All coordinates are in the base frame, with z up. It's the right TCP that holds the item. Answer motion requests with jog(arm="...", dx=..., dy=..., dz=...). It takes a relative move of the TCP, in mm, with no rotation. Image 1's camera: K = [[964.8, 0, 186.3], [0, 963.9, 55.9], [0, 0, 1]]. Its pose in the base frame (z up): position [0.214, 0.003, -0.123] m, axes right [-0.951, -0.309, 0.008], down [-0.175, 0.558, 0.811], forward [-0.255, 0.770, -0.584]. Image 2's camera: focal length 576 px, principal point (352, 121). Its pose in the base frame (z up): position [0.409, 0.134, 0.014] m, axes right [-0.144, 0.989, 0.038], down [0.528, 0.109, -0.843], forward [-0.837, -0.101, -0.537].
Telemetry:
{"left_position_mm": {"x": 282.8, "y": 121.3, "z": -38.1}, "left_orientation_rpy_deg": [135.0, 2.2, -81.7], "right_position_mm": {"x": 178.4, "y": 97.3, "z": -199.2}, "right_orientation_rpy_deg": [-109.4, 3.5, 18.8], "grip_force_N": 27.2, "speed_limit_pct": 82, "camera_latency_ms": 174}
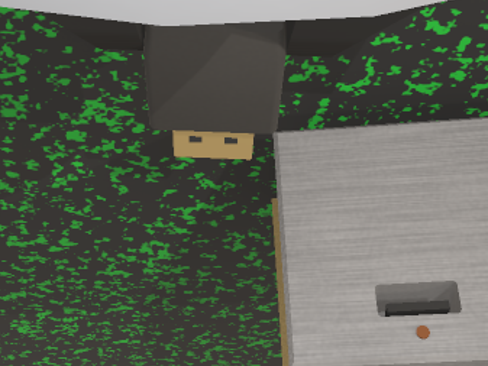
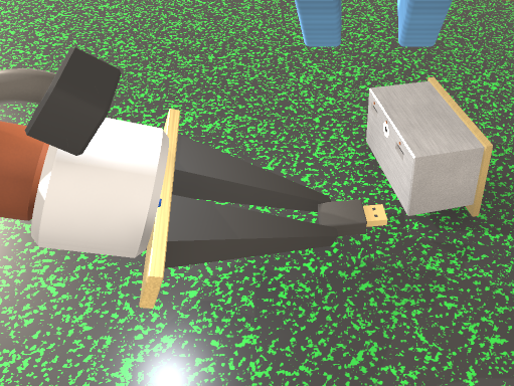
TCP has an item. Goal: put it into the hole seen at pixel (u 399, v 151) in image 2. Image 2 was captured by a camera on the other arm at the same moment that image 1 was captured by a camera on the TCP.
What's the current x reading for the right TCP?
178.4 mm
